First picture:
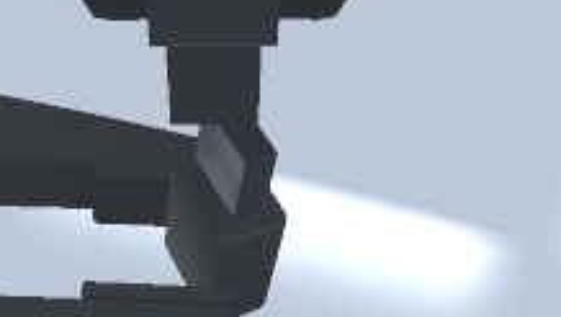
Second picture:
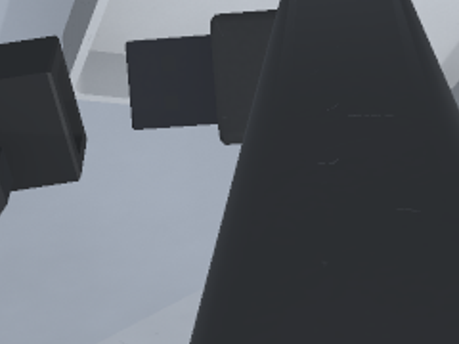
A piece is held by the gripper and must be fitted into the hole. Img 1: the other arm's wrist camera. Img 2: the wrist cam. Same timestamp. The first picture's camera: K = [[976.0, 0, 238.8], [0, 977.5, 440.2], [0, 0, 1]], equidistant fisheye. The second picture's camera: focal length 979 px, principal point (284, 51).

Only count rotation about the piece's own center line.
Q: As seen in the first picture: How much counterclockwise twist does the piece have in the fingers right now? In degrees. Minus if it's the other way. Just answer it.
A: 27

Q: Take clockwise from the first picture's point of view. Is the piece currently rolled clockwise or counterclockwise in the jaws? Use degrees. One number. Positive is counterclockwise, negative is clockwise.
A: 27

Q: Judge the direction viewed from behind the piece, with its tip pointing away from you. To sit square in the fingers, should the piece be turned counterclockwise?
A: yes
